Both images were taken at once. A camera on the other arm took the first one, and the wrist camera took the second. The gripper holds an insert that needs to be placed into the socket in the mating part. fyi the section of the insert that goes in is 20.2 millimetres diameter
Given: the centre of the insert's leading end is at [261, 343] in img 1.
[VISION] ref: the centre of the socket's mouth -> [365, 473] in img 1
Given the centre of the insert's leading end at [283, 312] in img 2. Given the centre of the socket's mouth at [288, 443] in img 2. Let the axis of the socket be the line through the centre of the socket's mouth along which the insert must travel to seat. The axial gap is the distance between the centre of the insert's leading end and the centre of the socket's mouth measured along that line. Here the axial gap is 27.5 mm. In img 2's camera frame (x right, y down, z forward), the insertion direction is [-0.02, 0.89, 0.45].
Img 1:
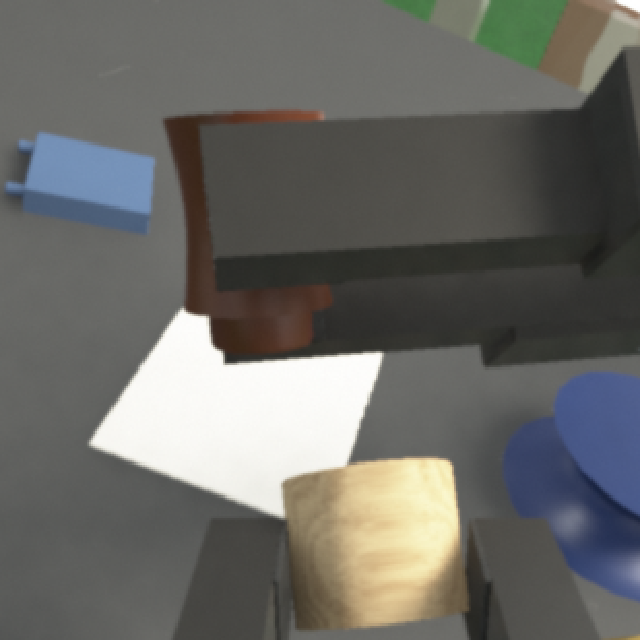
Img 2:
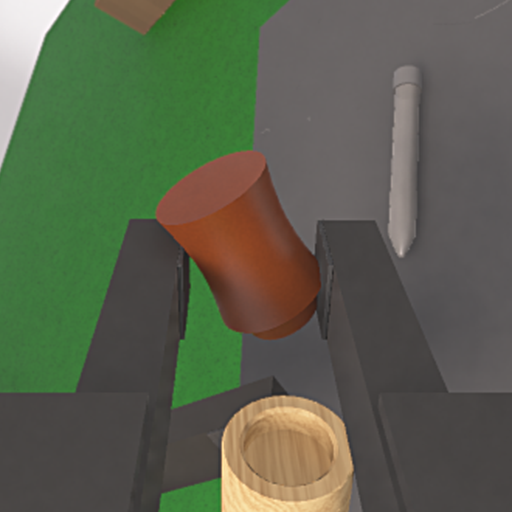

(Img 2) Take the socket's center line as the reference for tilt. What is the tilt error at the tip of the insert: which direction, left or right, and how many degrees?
Right, 27°
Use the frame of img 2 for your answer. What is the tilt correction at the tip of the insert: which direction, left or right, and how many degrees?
Left, 27°
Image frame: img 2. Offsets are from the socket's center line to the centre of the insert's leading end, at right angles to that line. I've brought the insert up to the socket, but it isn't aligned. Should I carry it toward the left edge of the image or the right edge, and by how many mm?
The right edge, 3 mm
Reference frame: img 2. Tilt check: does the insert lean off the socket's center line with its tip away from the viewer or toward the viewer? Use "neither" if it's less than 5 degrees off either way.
neither
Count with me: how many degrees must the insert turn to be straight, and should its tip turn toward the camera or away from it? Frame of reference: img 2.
4 degrees, toward the camera.
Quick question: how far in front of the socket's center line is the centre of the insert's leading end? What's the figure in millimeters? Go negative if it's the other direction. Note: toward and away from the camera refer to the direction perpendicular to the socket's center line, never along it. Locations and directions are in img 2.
-18
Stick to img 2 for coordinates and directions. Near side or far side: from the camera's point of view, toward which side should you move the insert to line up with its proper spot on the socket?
Near side
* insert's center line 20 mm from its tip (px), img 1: [253, 237]
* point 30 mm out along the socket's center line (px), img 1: [349, 327]
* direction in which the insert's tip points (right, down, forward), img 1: [0.04, 0.93, 0.37]
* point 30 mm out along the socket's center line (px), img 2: [295, 351]
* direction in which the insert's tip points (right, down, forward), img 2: [0.44, 0.79, 0.41]
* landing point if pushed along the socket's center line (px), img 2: [279, 392]
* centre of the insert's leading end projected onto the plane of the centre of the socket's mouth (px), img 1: [275, 481]
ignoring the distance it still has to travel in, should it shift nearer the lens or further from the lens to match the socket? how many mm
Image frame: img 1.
further from the lens, 3 mm
